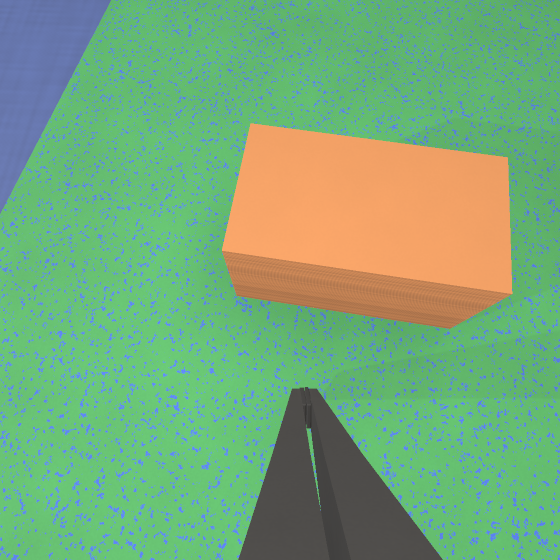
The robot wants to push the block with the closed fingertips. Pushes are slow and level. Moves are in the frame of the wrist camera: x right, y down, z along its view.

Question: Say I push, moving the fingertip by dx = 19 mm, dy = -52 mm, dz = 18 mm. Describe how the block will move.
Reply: It slides along with almost no turn.

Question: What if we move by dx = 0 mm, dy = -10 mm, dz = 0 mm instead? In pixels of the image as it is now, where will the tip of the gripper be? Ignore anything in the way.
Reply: (304, 372)
